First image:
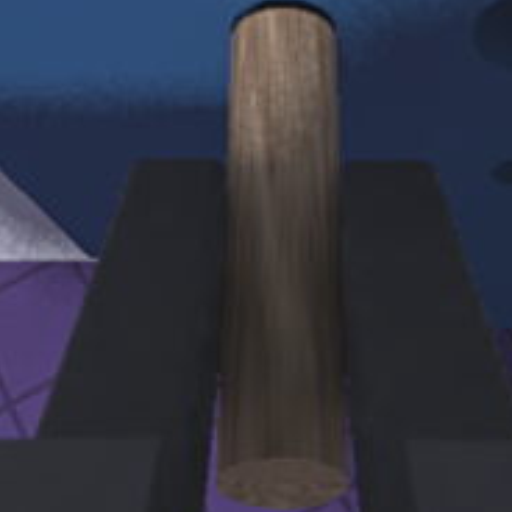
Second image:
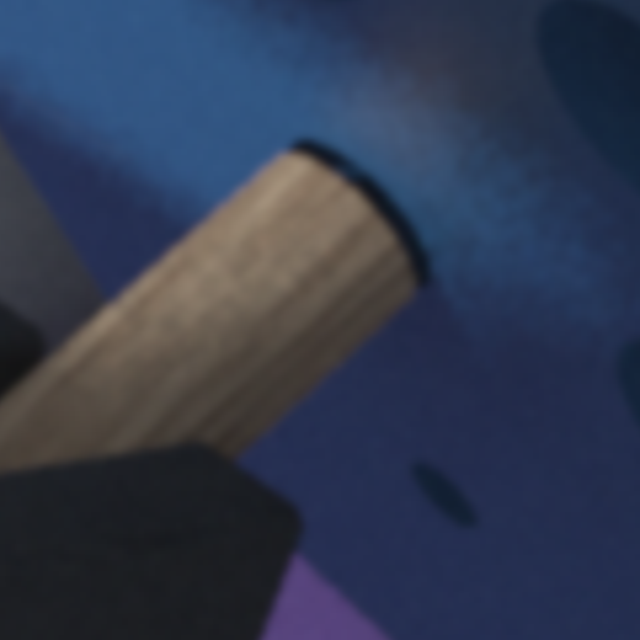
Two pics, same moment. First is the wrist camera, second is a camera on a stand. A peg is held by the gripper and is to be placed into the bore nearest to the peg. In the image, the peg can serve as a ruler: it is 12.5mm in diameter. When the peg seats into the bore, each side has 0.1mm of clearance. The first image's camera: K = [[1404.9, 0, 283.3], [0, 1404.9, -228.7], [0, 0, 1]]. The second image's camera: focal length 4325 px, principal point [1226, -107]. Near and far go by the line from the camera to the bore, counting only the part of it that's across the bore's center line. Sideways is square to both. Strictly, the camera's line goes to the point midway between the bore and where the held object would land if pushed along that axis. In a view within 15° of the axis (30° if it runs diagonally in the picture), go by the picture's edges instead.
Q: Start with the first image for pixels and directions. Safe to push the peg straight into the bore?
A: Yes. It's lined up and straight, so guide it straight in.
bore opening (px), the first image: [283, 30]
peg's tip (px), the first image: [283, 40]
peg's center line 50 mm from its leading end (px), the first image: [281, 476]
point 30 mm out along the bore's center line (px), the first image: [282, 263]
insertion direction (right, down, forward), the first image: [0.00, -0.68, 0.73]
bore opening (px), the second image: [359, 214]
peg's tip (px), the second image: [343, 229]
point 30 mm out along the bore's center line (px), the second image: [12, 528]
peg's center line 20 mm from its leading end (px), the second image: [115, 435]
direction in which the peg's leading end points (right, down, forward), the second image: [0.60, -0.60, 0.52]
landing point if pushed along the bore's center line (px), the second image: [360, 214]
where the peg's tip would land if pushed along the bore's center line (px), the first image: [283, 30]
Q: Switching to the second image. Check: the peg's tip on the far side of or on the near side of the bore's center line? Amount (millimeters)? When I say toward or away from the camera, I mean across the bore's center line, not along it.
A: 0 mm
